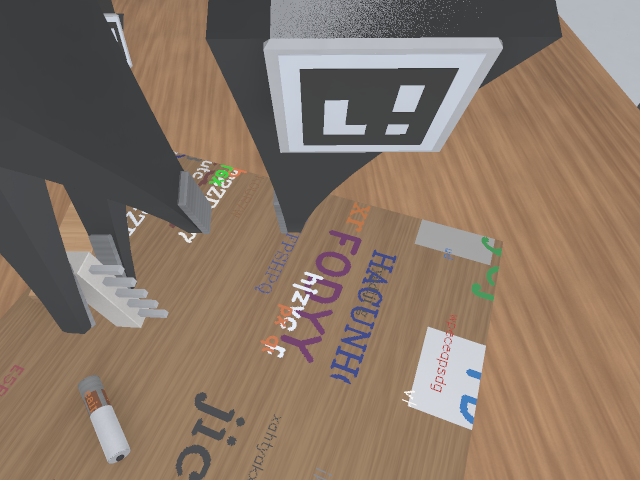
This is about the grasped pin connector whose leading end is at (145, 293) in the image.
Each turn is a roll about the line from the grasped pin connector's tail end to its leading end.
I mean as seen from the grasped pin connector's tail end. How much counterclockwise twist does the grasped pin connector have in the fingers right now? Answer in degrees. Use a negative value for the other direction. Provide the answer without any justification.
-27
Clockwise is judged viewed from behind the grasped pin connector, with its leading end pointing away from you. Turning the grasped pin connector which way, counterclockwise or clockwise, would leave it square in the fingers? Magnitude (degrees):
27° counterclockwise
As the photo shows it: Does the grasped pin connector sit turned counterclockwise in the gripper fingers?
yes
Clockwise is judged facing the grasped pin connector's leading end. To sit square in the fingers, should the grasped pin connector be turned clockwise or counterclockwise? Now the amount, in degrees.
27° clockwise
